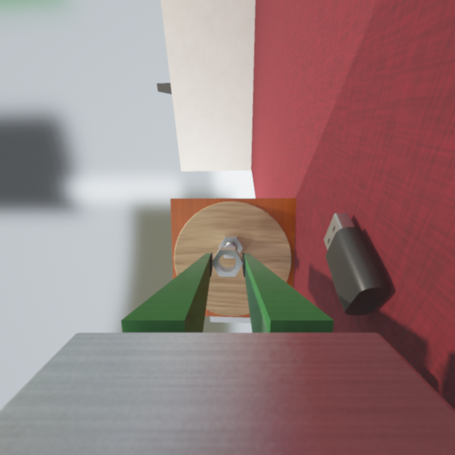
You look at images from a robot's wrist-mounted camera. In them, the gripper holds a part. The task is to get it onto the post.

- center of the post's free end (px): (230, 250)
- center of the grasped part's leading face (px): (227, 259)
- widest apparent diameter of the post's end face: 13 px
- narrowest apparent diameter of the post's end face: 13 px
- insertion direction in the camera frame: [0.06, -0.12, 0.99]
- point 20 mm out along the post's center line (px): (228, 256)
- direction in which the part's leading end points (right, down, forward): [0.06, -0.12, 0.99]
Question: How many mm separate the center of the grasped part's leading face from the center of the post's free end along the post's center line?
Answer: Unclear from nearly end-on: roughly 22 to 43 mm. A look from the side would settle it.
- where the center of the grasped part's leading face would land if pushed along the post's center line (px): (229, 251)
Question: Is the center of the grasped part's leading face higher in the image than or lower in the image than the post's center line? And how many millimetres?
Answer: 0.3 mm lower
